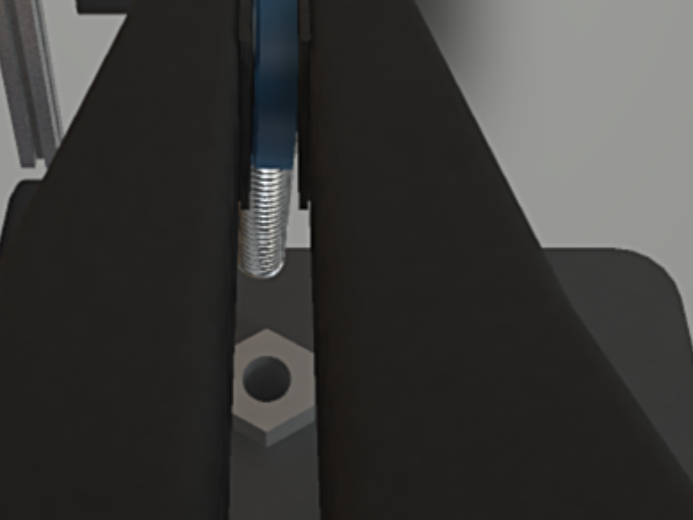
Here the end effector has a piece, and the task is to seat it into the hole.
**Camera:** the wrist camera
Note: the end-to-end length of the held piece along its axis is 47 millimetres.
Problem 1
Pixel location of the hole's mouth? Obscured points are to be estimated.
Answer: [266, 378]
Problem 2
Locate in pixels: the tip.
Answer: [259, 256]
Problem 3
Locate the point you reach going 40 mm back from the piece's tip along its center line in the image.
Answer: [274, 34]
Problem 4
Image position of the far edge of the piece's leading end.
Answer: [259, 233]
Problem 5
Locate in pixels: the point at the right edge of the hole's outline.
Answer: [291, 378]
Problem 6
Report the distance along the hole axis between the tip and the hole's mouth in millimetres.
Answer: 27.8 mm
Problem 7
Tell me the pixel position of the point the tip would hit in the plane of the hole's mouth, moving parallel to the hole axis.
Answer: [261, 391]
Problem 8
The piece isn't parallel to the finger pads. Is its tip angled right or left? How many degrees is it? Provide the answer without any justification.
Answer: left, 2°
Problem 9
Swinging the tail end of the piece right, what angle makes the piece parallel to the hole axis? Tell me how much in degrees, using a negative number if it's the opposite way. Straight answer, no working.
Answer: -2
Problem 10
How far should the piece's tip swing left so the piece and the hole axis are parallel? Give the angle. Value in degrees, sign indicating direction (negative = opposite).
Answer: -2
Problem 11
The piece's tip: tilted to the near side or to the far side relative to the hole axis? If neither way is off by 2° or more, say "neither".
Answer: far side
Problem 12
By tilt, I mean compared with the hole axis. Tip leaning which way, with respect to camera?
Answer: Away from the camera.
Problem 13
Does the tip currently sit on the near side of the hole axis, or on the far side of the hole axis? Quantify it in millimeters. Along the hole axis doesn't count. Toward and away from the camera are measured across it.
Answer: near side, 1.4 mm
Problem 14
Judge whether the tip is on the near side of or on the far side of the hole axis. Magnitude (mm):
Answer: near side, 1.4 mm
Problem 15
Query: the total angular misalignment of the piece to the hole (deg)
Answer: 8°
